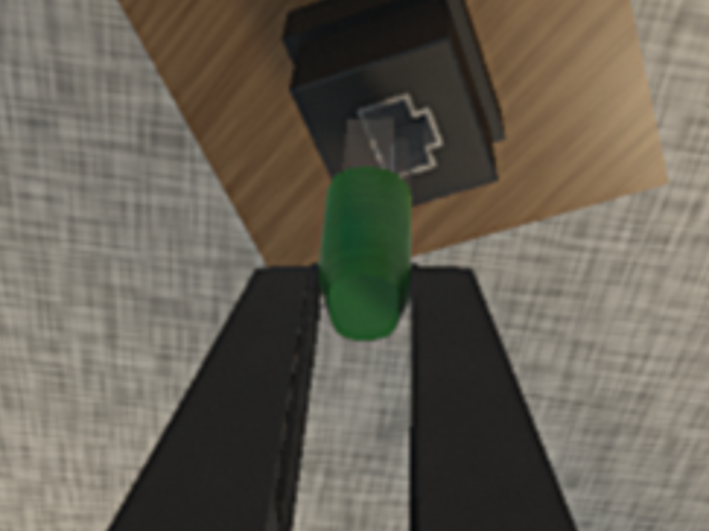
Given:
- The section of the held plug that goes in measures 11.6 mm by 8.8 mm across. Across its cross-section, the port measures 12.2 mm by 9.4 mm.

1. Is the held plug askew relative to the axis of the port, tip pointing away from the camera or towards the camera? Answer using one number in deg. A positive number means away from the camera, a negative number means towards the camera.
0.0
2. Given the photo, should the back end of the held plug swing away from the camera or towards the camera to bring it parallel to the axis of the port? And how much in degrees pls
0.0°
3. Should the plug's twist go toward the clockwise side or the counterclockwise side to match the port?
counterclockwise
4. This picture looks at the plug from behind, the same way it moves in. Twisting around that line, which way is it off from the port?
Clockwise.
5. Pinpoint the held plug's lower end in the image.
(371, 153)
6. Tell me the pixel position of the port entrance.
(397, 138)
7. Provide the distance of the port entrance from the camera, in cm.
15.3 cm
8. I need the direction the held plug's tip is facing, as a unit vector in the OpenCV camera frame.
[-0.01, -0.64, 0.77]
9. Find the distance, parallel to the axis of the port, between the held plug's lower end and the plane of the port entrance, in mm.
7.3 mm
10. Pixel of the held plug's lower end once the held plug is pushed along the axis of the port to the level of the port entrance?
(373, 129)
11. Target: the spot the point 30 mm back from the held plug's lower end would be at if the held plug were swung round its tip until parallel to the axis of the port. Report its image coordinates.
(365, 276)
